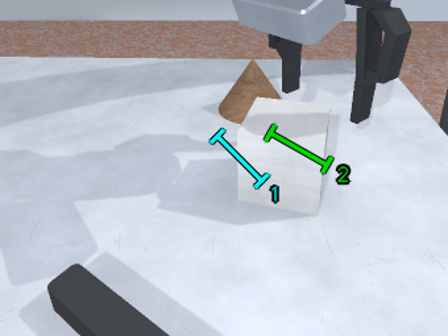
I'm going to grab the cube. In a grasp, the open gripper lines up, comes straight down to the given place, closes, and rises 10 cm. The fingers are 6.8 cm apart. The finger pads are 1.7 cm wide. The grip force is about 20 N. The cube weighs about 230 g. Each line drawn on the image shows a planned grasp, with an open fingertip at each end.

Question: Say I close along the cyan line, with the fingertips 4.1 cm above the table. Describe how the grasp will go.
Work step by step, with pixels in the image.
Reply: Open fingertips: (217, 136) and (261, 180)
Way in: clear.
The fingers overlap it by 2.2 cm from their tips.
They meet a corner or a slope.
That's too steep for friction to hold.
Answer: It slips out as the fingers close.
